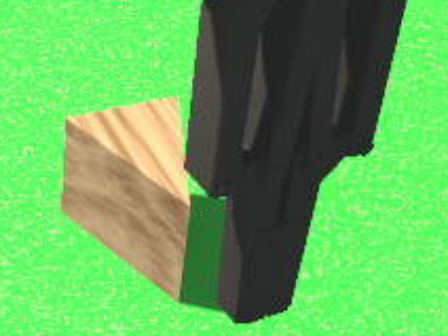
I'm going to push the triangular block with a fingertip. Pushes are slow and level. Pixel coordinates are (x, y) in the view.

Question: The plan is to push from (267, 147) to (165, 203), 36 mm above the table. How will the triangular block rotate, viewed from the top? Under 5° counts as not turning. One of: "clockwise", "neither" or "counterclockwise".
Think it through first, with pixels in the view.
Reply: In the view, it goes mostly left.
The center of mass is at (138, 186). Projected to the push's height, it's at (142, 148).
The push's line passes below the center of mass.
Pushing left, below the center of mass, turns it clockwise.
Answer: clockwise
